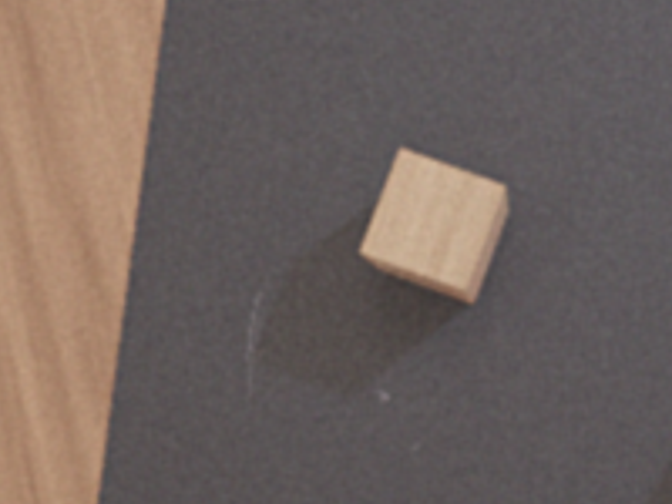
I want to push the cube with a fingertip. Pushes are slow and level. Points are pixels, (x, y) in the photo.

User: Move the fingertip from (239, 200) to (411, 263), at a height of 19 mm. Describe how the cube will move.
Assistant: It slides, and turns counterclockwise by about 35° (seen from above).
